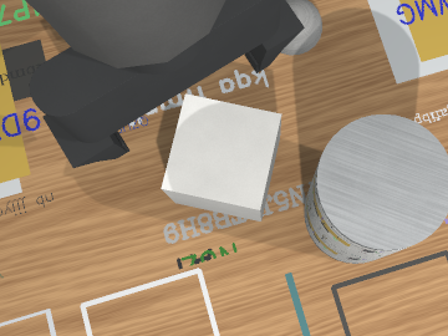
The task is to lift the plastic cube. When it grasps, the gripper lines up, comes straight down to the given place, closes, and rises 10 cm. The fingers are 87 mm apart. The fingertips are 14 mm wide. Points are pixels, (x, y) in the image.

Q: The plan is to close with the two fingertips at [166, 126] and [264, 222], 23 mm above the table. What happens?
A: It's held firmly, and lifts cleanly.
